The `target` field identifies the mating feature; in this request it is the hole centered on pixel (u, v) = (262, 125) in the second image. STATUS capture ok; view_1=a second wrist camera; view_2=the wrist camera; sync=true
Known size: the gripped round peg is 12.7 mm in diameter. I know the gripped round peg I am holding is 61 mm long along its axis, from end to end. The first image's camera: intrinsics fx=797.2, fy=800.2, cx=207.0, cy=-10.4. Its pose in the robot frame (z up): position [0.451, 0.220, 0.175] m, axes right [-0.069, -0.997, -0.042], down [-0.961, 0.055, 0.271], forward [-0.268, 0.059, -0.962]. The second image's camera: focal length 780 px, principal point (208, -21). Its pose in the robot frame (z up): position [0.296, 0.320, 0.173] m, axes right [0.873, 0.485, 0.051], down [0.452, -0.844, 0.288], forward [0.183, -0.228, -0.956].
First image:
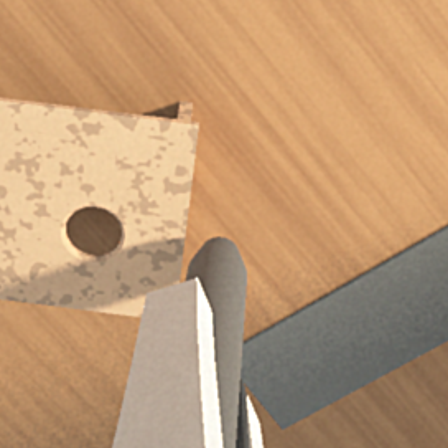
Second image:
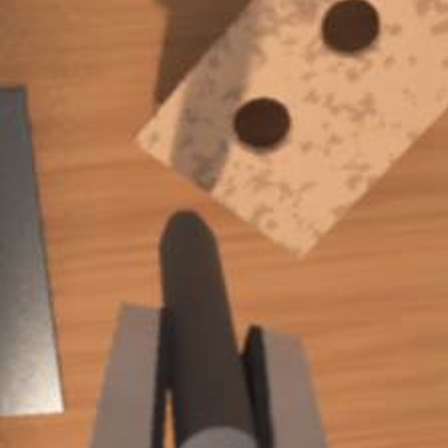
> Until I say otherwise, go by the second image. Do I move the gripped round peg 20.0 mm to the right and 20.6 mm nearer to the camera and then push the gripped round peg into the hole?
No. Swing the gripped round peg's rear end 3° to the left, pivoting on its tip. Then make that move, and guide it straight in.
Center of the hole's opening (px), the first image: (92, 233)
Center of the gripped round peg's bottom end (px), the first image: (219, 254)
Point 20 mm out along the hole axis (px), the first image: (74, 290)
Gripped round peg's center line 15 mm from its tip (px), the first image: (214, 295)
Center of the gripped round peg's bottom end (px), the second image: (184, 226)
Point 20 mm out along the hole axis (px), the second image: (274, 172)
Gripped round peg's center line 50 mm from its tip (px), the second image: (209, 403)
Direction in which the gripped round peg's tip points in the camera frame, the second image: [-0.11, -0.27, 0.96]
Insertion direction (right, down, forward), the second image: [-0.05, -0.29, 0.96]
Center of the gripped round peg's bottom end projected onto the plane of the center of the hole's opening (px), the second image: (184, 217)
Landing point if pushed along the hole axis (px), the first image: (220, 245)
